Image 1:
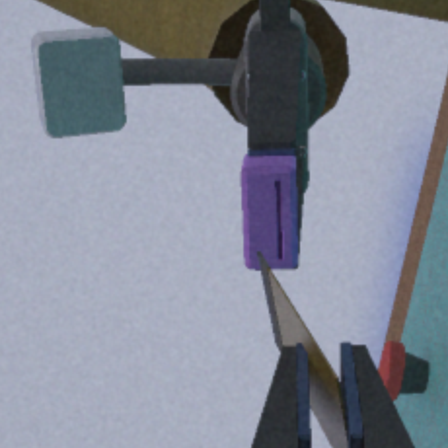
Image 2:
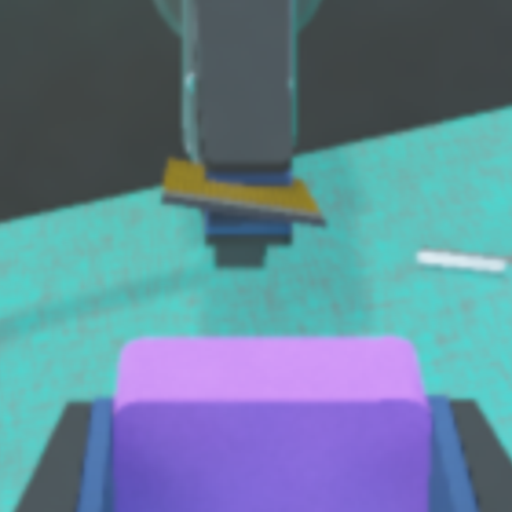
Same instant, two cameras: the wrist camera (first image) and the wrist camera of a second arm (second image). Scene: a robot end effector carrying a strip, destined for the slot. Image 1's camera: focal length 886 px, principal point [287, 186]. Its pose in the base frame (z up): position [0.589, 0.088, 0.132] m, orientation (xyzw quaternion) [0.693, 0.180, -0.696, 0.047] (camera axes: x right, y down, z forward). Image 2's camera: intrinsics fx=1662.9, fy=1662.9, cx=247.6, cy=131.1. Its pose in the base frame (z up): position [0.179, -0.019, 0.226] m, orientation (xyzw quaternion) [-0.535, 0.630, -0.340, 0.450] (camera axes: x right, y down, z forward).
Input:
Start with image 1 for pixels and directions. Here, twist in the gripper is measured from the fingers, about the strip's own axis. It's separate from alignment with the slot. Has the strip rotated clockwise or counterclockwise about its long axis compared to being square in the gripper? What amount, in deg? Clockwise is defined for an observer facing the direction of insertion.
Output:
counterclockwise, 9°
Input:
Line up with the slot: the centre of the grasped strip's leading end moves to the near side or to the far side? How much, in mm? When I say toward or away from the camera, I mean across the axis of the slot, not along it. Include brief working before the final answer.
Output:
Image 1: tip at [267, 298], slot at [279, 220]
Image 2: tip at [243, 213], slot at [267, 417]
Let g be the gap along the axis, d the offset away from image 1's camera, and s the offset to the right in image 1
s ≈ -2.2 mm
In image 1 it looks 18.2 mm out along the axis: 0.36 g + 0.93 d + 0.01 s = 18.2
In image 2 it looks 29.4 mm out along the axis: 0.49 g + 0.01 d - 0.87 s = 29.4
Solving: g = 56.1 mm, d = -2.1 mm
So: far side, 2.1 mm
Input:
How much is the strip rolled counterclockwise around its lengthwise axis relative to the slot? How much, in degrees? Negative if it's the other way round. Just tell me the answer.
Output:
9
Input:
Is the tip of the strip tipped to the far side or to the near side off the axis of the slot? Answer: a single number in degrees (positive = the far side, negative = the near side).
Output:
1
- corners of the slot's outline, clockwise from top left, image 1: [275, 180], [280, 180], [282, 259], [278, 259]
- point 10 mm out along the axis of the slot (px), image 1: [278, 233]
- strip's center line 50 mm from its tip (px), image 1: [332, 410]
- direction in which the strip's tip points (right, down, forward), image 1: [-0.26, -0.30, 0.92]
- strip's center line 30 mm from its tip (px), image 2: [239, 189]
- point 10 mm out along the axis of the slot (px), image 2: [265, 376]
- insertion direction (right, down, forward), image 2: [0.02, 0.34, -0.94]
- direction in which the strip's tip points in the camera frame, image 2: [0.03, 0.08, -1.00]
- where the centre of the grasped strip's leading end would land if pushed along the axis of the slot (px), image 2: [250, 401]
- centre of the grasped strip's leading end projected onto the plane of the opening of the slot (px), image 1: [271, 214]
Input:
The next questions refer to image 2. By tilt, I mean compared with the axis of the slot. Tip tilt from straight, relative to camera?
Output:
15° toward the camera.
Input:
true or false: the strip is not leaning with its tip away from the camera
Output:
true
